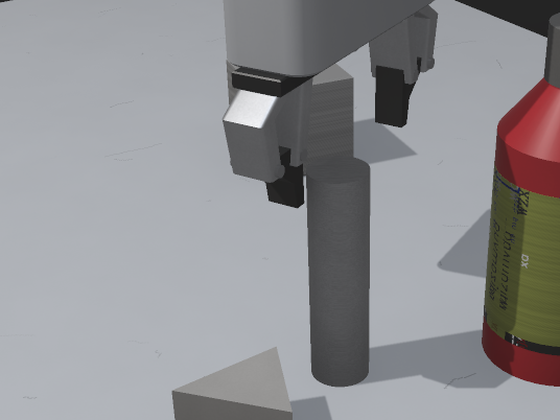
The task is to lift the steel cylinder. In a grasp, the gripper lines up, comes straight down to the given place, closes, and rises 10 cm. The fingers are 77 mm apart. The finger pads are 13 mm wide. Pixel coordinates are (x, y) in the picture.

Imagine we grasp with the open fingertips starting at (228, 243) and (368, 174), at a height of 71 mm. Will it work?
No
